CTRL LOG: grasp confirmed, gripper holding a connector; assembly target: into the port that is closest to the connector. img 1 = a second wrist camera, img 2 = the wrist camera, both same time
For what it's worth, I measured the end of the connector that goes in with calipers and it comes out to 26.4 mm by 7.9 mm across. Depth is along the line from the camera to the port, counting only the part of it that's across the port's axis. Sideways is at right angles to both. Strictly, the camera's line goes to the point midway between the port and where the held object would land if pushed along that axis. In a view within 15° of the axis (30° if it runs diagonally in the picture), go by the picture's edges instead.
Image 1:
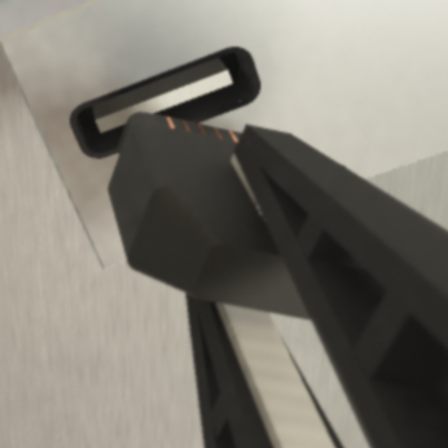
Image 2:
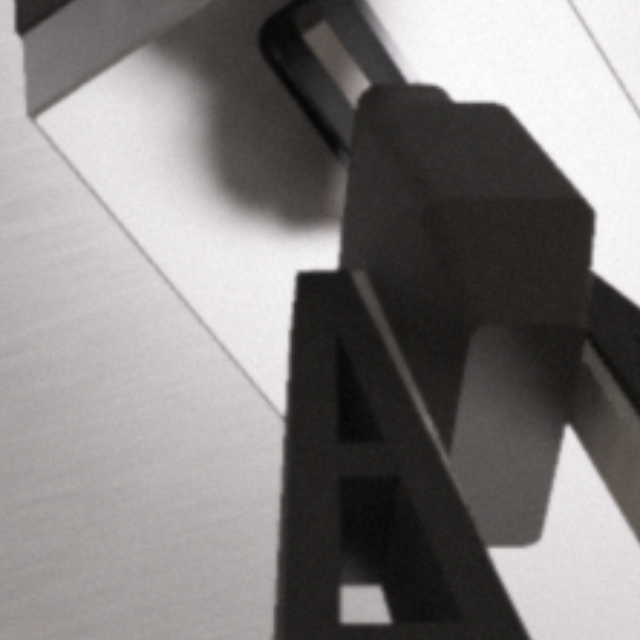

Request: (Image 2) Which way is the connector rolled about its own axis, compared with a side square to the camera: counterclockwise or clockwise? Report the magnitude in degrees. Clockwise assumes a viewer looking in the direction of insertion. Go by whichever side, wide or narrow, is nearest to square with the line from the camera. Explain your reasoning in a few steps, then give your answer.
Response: Across its leading end, its midline runs from (341, 219) to (432, 218)
Square to the camera, that would run from (345, 239) to (429, 198)
So it's rolled about 31° clockwise
So: 31° clockwise
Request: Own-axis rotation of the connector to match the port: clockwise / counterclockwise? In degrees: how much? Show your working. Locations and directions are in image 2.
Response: Across its leading end, its midline runs from (341, 219) to (432, 218)
Matched to the port, that would run from (347, 242) to (426, 194)
So it's rolled about 37° clockwise
So: 37° counterclockwise
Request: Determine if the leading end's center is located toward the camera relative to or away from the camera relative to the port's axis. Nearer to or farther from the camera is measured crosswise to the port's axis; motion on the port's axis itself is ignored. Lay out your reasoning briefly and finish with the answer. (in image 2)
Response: Image 2: leading end at (386, 219), port at (375, 115)
Image 1: leading end at (211, 151), port at (164, 104)
Let g be the gap along the axis, d the offset away from image 2's camera, and s the offset to the right in image 2
s ≈ -3.7 mm
In image 2 it looks 8.3 mm out along the axis: 0.51 g + 0.86 d + 0.03 s = 8.3
In image 1 it looks 3.0 mm across the axis (right is positive): 0.99 d + 0.15 s = 3.0
Solving: g = 10.4 mm, d = 3.6 mm
So: away
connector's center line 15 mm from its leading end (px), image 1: (243, 212)
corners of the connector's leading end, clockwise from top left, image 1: (130, 108), (309, 146), (288, 193), (113, 156)
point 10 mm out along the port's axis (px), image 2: (406, 166)
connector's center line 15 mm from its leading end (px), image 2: (441, 319)
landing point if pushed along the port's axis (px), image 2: (356, 163)
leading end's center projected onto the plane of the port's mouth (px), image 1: (193, 117)
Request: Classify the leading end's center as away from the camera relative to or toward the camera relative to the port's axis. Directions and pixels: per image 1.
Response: away
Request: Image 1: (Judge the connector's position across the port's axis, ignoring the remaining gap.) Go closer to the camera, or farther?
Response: Closer.
